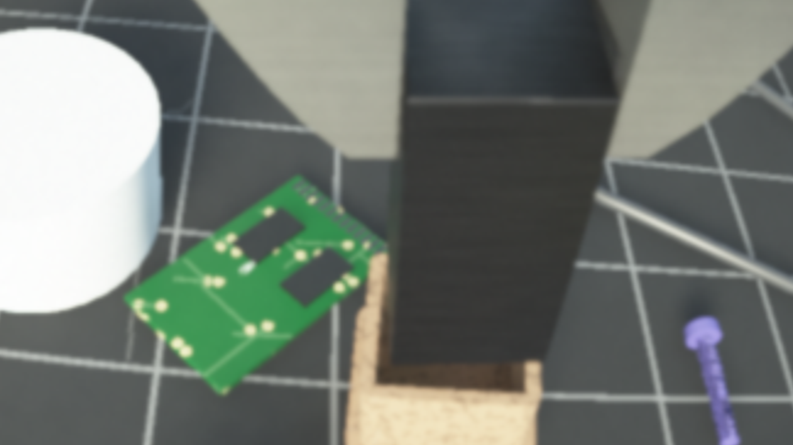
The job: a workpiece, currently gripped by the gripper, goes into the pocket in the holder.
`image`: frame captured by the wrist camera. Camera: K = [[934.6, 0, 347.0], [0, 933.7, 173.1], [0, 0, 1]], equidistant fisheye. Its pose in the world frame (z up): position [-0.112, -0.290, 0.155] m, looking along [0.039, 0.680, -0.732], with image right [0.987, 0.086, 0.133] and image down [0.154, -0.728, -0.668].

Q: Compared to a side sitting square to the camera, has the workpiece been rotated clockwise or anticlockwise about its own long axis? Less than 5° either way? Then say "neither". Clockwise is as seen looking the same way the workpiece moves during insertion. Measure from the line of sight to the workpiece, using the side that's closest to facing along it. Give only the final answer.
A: anticlockwise

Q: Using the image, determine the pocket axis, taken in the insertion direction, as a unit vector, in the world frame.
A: [0.13, 0.00, -0.99]

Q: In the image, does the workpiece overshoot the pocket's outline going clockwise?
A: No.

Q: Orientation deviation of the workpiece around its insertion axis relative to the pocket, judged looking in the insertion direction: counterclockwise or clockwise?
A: counterclockwise

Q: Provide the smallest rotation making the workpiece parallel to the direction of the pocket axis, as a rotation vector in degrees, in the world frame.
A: [0, 0, 0]

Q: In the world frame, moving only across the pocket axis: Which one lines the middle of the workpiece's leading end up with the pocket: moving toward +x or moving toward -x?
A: -x

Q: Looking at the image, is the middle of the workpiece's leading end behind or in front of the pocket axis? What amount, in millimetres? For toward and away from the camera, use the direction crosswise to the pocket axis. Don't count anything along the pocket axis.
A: 0.5 mm in front

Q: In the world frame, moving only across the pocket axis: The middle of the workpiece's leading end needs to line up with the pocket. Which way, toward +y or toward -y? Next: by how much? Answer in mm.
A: 0.6 mm +y
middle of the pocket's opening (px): (452, 326)
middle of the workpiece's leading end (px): (462, 301)
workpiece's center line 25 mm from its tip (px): (480, 190)
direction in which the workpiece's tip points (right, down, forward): [0.00, 0.68, 0.73]
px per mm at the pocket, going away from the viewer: 5.2
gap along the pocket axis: 7.9 mm
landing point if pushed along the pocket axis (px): (457, 330)
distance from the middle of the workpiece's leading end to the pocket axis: 1.0 mm
